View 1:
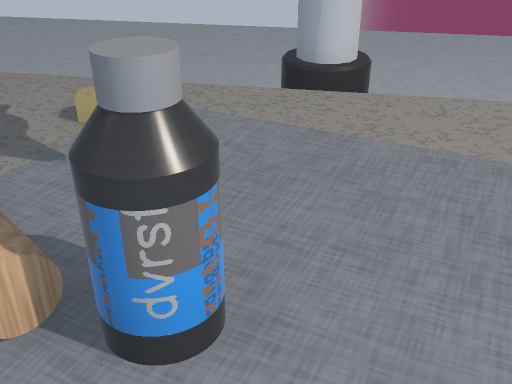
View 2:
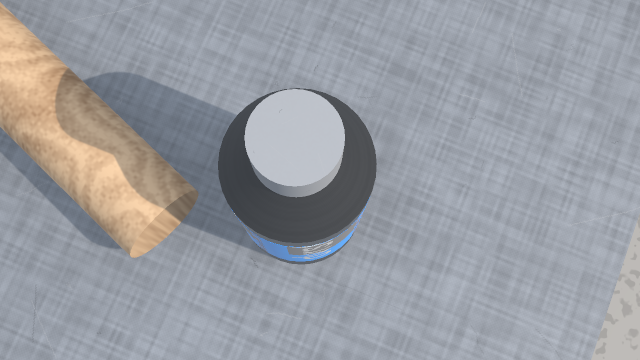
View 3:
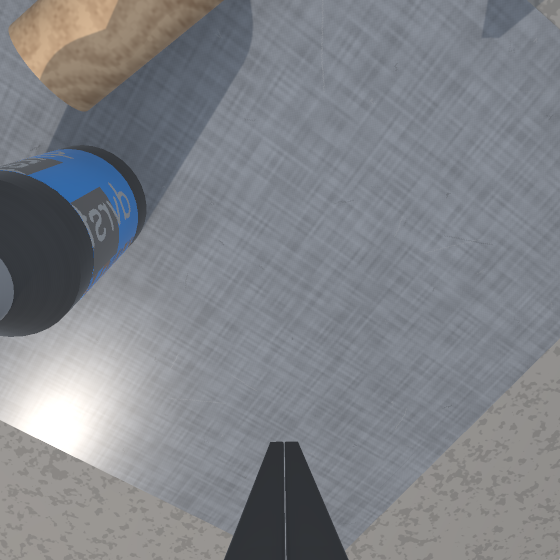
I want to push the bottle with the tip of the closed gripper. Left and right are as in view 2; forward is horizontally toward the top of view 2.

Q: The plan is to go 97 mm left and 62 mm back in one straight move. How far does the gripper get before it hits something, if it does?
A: All the way
